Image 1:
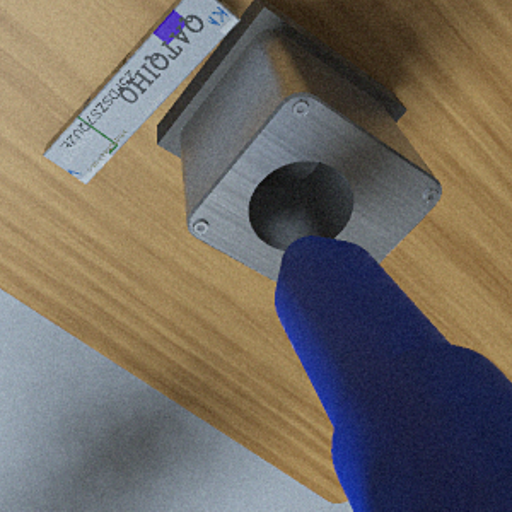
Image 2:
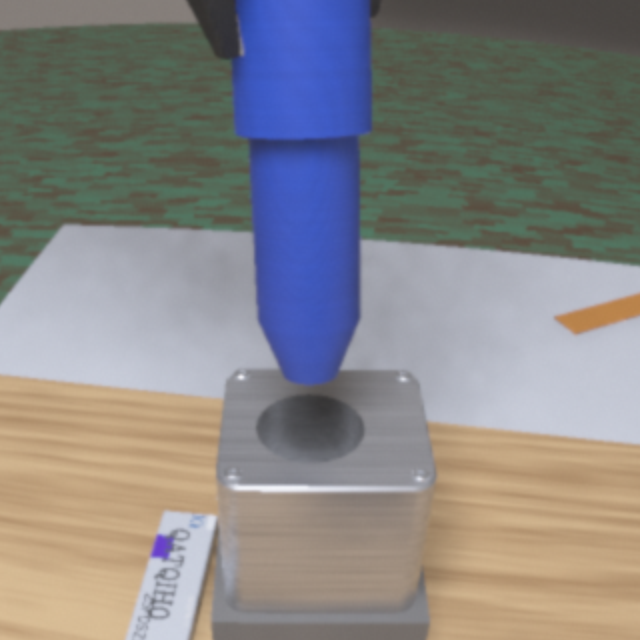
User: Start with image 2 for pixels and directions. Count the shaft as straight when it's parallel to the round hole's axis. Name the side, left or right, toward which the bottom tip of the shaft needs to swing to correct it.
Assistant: left
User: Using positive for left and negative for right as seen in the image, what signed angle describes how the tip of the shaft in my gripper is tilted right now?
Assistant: -3°
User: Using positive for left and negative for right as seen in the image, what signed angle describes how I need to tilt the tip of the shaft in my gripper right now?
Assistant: 3°
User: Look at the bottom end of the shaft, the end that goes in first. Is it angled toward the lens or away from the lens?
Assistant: toward
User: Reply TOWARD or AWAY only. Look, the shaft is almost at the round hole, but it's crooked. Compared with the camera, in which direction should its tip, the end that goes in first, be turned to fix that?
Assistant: AWAY
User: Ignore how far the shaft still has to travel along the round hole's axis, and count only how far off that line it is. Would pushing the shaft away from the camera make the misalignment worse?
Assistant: No
